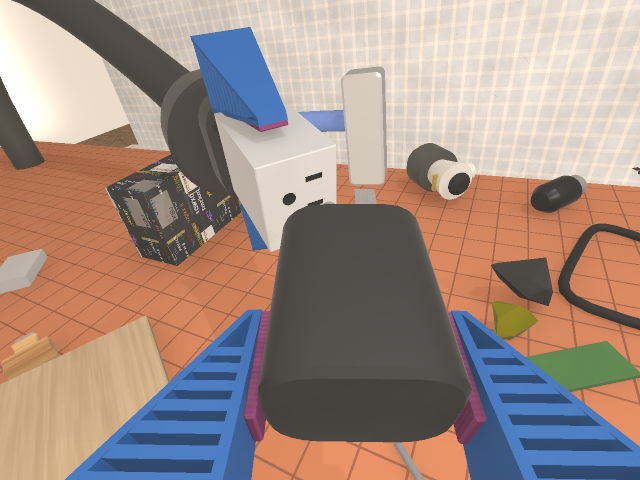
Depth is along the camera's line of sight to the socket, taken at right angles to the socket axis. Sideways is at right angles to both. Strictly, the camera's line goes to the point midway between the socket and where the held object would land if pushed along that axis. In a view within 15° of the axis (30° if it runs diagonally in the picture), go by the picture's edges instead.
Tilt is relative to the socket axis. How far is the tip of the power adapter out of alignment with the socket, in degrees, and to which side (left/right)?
23 degrees, right

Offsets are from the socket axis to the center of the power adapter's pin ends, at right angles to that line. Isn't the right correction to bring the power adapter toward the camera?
No

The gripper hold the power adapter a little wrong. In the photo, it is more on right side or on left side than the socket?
Right side

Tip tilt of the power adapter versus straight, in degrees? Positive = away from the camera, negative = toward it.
+18°

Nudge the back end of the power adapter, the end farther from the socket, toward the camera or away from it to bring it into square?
Away from it
